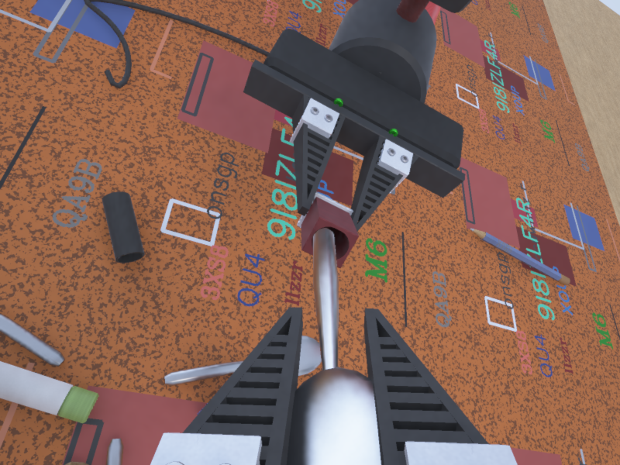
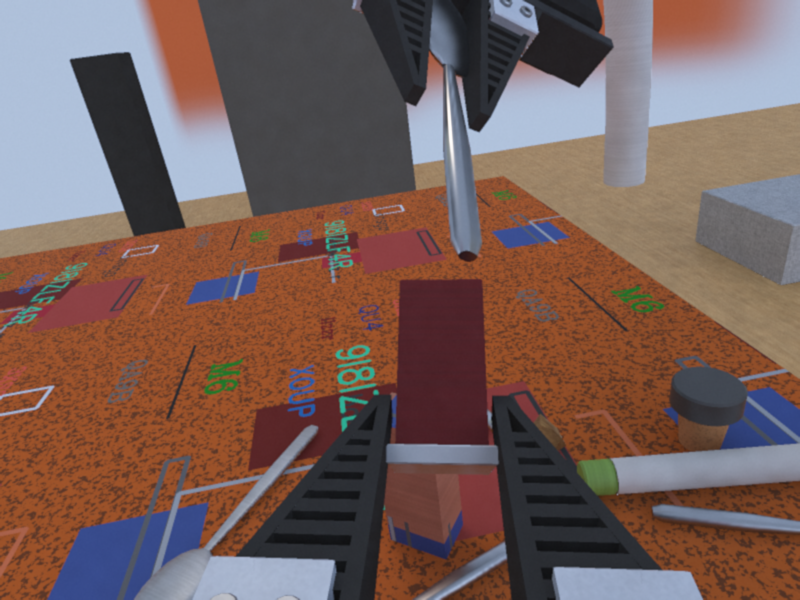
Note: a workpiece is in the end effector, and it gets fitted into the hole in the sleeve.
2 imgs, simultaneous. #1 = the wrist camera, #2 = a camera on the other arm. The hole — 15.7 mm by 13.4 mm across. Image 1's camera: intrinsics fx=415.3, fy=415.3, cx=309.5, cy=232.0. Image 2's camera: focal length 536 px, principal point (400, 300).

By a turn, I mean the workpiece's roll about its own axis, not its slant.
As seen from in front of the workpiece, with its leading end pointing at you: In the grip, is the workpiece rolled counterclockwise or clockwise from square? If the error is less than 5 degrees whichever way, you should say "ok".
clockwise
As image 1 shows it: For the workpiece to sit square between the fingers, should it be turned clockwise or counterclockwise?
clockwise
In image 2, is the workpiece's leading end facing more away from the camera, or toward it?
toward
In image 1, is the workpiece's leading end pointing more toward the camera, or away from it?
away
